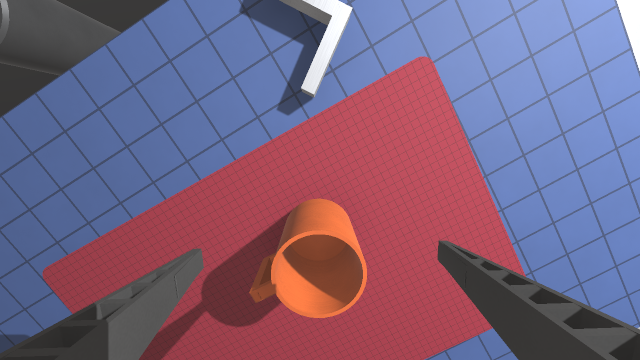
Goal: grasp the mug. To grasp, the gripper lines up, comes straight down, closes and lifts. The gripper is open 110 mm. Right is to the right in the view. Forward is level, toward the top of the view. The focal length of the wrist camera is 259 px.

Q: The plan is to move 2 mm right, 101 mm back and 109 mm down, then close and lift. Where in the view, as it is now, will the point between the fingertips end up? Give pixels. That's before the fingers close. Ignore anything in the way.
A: [321, 298]

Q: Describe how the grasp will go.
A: A finger hits the mug on the way in.
